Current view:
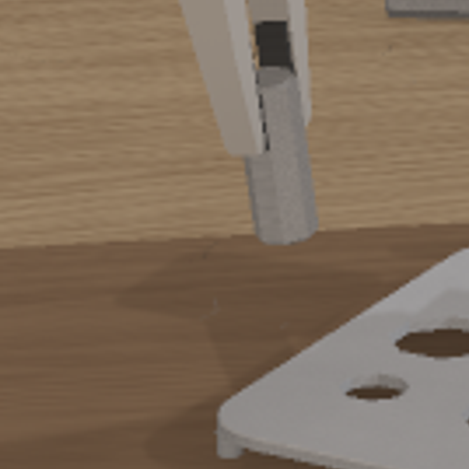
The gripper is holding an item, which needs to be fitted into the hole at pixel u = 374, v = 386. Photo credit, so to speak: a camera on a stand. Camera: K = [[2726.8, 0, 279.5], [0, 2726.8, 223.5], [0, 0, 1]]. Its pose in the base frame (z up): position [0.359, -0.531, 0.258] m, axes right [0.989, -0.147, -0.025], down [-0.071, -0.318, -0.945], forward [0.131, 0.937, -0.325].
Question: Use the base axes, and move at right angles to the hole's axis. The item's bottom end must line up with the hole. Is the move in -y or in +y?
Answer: -y
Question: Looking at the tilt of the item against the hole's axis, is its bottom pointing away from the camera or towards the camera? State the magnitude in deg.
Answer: Away, 6 degrees
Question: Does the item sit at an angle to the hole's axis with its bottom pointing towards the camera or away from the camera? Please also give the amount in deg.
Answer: Away, 6 degrees
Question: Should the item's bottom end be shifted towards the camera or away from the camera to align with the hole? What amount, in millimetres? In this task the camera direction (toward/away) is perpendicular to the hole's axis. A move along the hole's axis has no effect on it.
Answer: Towards, 9.9 mm
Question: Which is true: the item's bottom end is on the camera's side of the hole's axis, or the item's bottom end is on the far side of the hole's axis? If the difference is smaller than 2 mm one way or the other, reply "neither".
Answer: Far side
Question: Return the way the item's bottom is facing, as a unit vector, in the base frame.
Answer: [0.12, 0.08, -0.99]
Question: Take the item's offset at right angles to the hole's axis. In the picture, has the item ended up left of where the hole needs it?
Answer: Yes
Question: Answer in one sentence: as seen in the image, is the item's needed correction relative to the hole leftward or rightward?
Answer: Its needed correction is rightward.
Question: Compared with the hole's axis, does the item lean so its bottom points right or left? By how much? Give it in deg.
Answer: Right, 6 degrees
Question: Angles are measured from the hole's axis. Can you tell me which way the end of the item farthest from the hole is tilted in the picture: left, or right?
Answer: Left
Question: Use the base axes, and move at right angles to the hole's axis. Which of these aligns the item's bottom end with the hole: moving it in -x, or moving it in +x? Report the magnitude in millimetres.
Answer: +x, 14.4 mm
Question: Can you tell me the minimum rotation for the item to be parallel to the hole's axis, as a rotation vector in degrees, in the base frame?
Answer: [-5, 7, 0]
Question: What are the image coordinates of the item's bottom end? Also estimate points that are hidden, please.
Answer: [287, 233]
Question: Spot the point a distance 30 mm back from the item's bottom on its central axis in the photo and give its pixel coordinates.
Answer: [266, 90]
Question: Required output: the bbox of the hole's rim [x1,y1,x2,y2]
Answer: [339, 373, 408, 400]
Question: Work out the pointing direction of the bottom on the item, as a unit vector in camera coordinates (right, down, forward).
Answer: [0.13, 0.90, 0.41]
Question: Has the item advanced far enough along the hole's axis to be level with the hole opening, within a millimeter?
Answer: No
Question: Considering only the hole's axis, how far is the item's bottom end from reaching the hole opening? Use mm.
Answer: 28.3 mm
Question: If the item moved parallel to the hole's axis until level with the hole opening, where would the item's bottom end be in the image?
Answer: [290, 369]
